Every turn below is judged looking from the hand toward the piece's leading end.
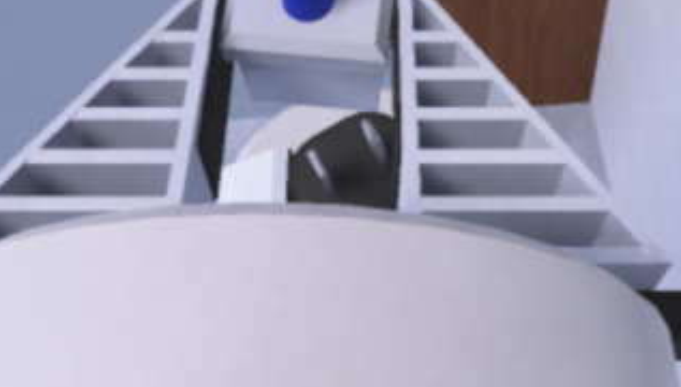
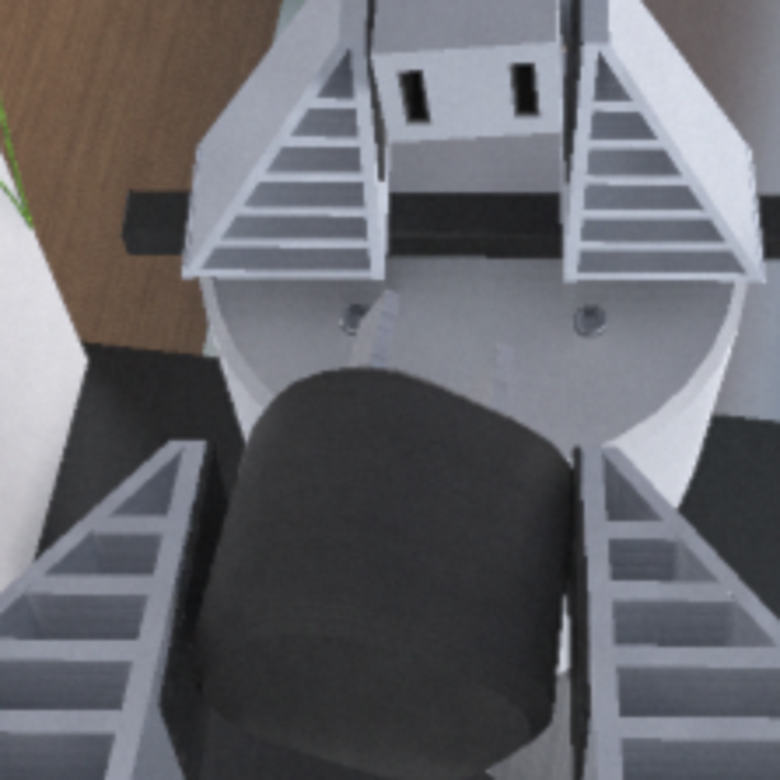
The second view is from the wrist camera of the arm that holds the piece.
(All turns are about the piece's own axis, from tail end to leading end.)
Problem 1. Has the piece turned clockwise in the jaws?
Yes
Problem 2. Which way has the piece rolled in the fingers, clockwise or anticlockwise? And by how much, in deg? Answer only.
30° clockwise
